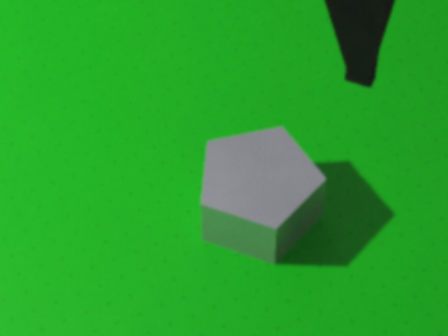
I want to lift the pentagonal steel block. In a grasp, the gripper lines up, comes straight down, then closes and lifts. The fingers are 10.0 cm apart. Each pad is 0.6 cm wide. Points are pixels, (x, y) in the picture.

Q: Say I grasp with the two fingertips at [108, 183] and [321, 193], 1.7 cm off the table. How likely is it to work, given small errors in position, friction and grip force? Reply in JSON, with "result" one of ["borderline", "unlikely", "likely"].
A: {"result": "borderline"}
